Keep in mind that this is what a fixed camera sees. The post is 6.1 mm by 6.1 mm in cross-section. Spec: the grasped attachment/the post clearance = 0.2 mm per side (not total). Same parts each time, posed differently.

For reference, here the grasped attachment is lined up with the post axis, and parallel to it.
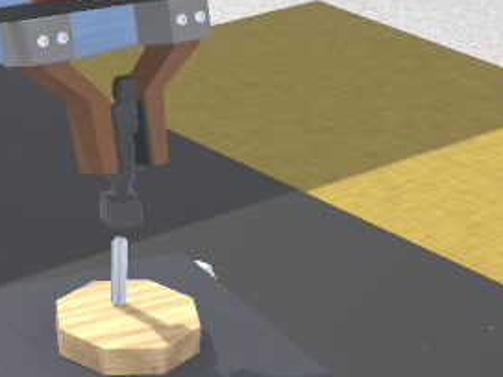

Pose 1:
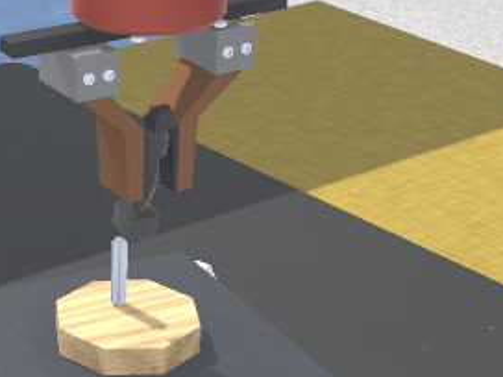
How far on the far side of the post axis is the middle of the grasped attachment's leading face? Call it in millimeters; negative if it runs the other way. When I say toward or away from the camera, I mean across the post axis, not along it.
-5.7

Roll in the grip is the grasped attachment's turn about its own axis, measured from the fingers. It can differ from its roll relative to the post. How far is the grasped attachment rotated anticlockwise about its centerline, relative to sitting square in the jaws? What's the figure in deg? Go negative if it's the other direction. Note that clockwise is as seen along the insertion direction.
0.0
